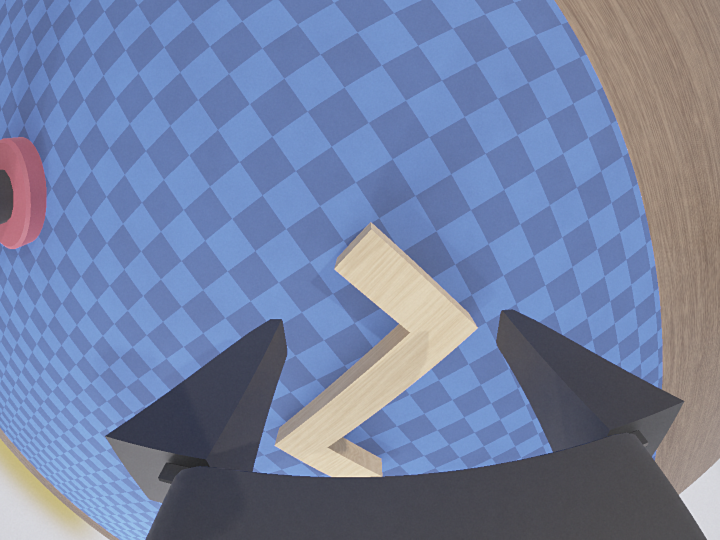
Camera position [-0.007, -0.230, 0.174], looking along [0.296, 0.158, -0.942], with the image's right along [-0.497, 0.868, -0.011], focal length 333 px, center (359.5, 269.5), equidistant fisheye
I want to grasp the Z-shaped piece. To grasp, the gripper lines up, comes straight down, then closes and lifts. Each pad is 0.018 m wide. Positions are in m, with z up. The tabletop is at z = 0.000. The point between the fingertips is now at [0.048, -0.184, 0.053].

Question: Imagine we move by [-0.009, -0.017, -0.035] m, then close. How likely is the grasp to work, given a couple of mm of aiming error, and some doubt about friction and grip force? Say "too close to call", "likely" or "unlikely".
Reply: too close to call

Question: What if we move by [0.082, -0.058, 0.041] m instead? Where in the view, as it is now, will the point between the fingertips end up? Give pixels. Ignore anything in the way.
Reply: [181, 456]

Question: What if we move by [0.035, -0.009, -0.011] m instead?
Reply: [338, 367]

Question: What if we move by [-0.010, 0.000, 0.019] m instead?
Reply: [412, 339]

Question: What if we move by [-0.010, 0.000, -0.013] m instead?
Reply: [403, 301]
